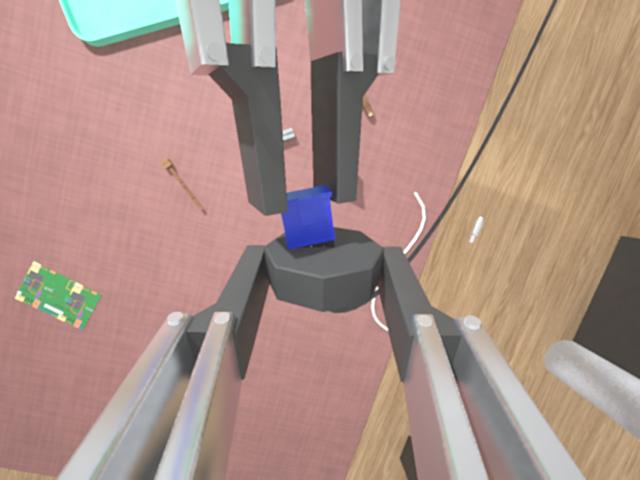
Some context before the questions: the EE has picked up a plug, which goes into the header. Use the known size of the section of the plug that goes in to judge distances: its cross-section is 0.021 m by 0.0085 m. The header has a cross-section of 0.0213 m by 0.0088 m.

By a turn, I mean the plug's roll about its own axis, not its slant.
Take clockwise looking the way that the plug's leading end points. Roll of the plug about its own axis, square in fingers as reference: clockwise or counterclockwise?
clockwise
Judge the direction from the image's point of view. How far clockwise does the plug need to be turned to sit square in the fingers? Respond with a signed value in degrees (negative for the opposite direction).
-17
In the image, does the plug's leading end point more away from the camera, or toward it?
away
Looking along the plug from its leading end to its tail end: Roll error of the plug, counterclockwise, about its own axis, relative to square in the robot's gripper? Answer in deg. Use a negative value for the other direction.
+17
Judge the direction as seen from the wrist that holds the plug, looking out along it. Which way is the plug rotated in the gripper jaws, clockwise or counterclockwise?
clockwise
